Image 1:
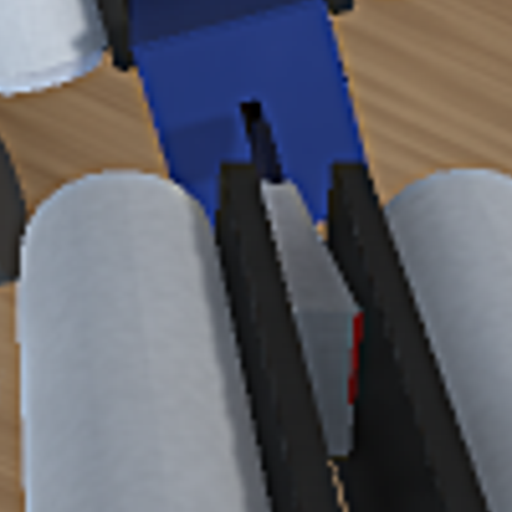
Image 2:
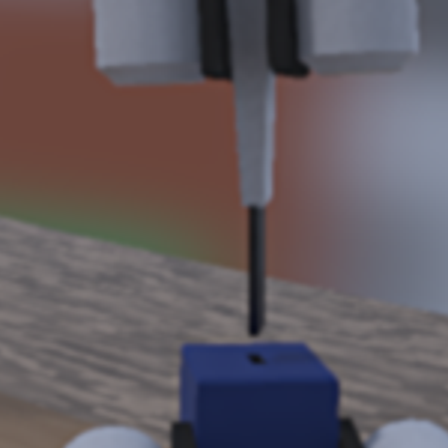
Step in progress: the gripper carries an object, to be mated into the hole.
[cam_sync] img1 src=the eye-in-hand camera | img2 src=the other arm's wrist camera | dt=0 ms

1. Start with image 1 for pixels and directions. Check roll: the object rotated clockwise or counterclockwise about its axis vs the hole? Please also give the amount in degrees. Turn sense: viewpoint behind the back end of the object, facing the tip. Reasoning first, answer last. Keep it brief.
Across its tip, its midline runs from [251, 150] to [266, 150]
Matched to the hole, that would run from [252, 152] to [266, 148]
So it's rolled about 18° clockwise
Final answer: Clockwise, 18°

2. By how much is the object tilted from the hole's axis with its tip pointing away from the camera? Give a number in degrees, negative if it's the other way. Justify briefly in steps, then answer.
Tip at [259, 150]
30 mm back along its center line: [305, 343]
If it were straight, that would be at [295, 410]
The difference has a component of 62.2 px closer to the camera
At about 17.07 px/mm, that's 62.2 / 17.07 = 3.6 mm
Its back end leans asin(3.6 / 30) = 7° that way, so its tip points farther from the camera
Final answer: 7

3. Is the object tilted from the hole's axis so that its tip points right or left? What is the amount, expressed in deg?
Left, 2°
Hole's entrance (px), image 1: [257, 132]
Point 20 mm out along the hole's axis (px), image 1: [279, 287]
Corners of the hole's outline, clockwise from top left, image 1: [238, 104], [258, 98], [276, 159], [255, 165]
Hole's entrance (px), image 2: [256, 359]
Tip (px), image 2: [257, 330]
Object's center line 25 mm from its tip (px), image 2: [254, 49]
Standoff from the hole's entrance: 2.6 mm
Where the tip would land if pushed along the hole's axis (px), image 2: [256, 358]
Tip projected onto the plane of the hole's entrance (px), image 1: [256, 132]

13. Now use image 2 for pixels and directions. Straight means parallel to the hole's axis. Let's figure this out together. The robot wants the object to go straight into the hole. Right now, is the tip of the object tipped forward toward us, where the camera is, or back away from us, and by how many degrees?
Back away from us, 7 degrees.

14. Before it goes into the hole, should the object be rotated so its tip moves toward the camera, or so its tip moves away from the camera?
It should be rotated so its tip moves toward the camera.
